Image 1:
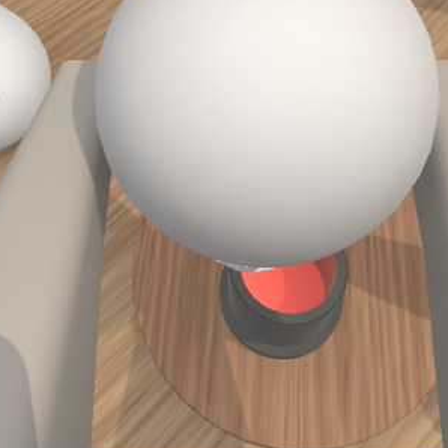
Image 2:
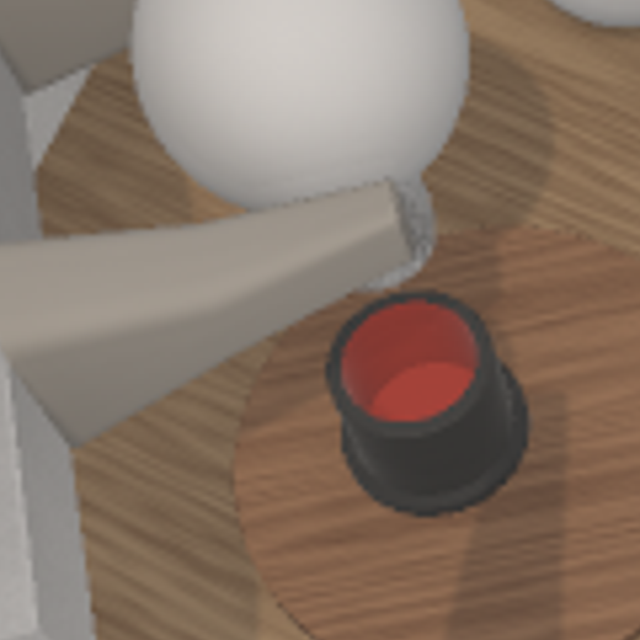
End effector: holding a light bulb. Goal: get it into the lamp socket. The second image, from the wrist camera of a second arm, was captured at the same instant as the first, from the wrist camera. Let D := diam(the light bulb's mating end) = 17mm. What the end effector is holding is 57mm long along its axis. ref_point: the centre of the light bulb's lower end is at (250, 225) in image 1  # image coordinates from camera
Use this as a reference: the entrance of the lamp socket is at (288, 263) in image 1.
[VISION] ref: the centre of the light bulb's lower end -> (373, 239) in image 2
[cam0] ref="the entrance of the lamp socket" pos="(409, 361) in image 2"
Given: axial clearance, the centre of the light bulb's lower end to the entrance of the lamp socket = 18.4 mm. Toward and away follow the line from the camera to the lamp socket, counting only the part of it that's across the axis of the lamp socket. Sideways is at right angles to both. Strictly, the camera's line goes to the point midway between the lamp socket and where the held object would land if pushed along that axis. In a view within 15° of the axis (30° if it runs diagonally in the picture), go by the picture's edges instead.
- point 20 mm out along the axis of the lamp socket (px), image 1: (299, 224)
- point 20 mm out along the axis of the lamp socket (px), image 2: (378, 283)
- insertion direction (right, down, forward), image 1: [0.00, 0.55, 0.84]
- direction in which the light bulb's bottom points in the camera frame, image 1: [0.00, 0.55, 0.84]
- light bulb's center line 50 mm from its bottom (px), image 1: (269, 32)
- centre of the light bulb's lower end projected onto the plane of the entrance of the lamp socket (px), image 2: (401, 312)
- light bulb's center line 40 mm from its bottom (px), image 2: (300, 47)

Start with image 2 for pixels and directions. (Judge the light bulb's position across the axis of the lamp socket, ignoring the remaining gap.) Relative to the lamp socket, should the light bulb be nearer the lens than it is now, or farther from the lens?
Nearer

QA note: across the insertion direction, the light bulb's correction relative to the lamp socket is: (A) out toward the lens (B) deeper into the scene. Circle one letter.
A
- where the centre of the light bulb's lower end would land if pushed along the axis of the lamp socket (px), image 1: (247, 261)
